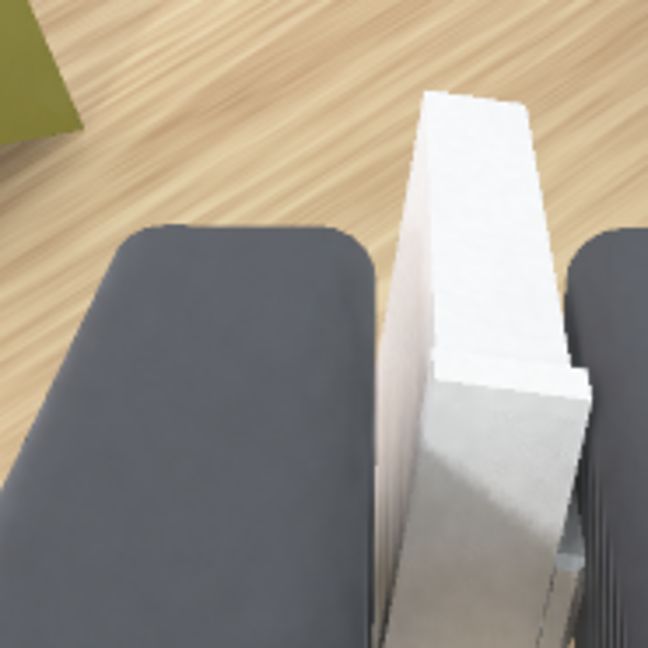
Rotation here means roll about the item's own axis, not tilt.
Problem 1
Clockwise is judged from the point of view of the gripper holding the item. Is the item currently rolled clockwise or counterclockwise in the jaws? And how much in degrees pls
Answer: clockwise, 8.5°
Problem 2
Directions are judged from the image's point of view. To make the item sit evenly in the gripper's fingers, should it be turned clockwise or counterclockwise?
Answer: counterclockwise
